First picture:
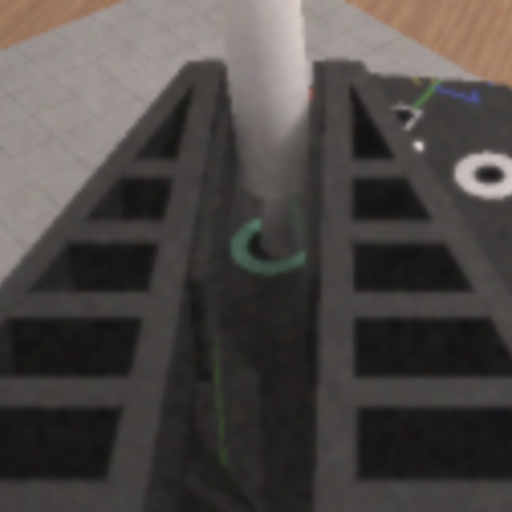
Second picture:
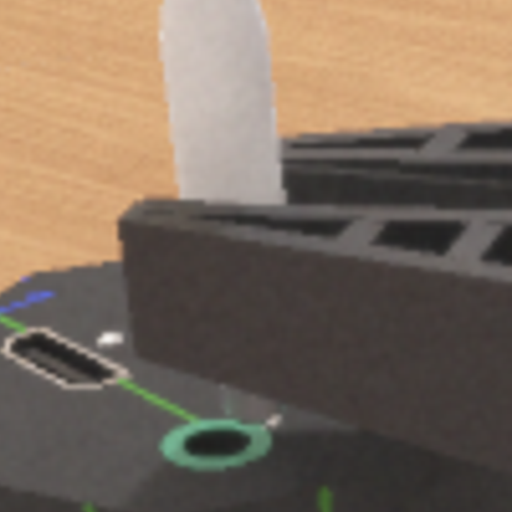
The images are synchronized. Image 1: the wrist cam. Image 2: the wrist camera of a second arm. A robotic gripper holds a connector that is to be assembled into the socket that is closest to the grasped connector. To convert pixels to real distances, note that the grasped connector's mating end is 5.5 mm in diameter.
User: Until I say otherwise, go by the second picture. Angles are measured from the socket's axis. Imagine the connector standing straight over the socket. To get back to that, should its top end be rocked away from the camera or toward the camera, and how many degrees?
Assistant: Away from the camera, 3 degrees.
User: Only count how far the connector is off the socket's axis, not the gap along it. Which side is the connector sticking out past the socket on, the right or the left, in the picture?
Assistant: right
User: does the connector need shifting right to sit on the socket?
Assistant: no
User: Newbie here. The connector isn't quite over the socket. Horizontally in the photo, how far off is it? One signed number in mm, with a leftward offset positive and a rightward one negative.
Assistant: -3.7 mm
